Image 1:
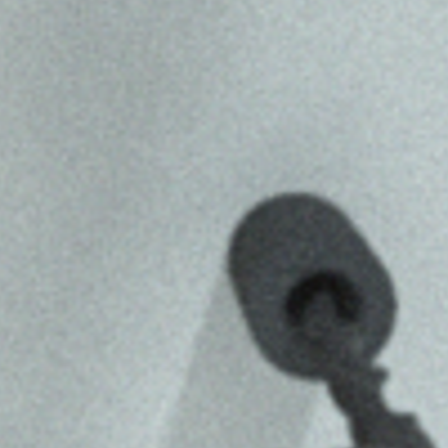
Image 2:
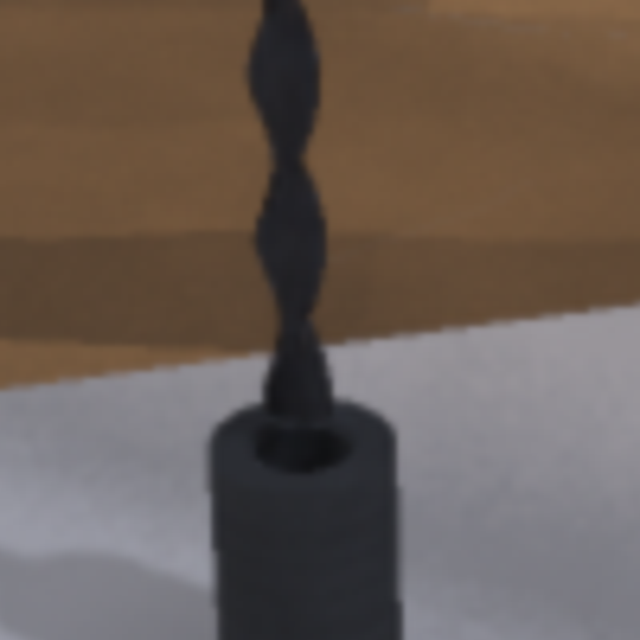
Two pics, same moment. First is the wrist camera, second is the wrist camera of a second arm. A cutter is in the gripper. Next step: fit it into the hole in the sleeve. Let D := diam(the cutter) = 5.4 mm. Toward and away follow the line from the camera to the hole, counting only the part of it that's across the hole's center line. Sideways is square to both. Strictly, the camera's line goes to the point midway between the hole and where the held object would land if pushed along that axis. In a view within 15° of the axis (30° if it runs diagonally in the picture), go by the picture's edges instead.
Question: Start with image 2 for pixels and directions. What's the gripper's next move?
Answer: It's lined up and straight, so guide it straight in.
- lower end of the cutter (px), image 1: [324, 319]
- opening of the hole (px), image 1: [322, 309]
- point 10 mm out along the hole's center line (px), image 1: [336, 336]
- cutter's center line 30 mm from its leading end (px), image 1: [373, 410]
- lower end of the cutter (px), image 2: [297, 412]
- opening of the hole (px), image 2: [301, 444]
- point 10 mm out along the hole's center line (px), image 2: [297, 331]
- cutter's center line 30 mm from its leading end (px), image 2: [282, 58]
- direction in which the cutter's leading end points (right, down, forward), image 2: [0.11, 0.86, 0.50]
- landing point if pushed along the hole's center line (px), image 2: [299, 442]
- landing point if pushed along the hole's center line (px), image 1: [320, 312]
